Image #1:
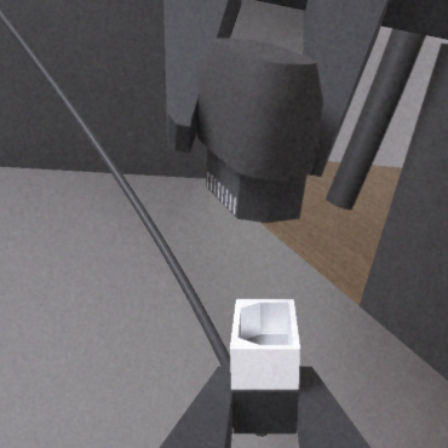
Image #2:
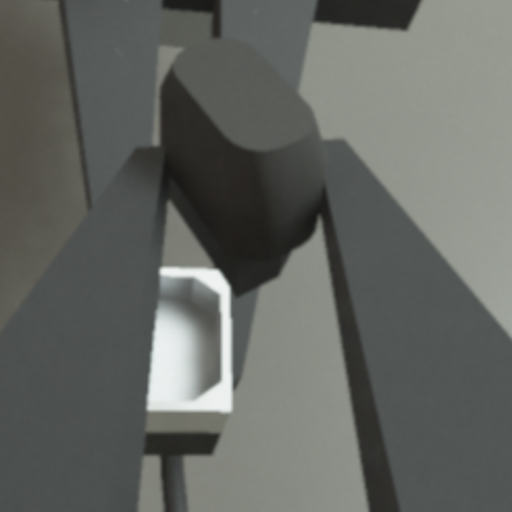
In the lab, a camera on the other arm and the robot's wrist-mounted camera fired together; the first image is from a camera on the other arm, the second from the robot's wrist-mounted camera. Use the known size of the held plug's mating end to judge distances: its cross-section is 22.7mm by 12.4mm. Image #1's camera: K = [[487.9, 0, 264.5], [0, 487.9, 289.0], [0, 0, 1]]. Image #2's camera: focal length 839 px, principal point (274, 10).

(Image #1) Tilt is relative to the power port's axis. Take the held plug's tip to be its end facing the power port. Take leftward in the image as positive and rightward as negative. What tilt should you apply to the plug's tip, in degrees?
-6.0°

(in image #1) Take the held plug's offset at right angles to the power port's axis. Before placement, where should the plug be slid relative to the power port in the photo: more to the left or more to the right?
It should be slid more to the right.

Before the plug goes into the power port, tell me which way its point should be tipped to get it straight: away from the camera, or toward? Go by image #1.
Toward

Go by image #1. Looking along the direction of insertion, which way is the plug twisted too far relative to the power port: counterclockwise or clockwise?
counterclockwise

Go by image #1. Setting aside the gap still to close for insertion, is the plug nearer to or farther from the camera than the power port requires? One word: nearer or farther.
nearer

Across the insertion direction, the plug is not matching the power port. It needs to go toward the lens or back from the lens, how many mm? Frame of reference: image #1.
Back from the lens, 4 mm.

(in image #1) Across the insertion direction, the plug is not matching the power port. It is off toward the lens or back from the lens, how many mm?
Toward the lens, 4 mm.
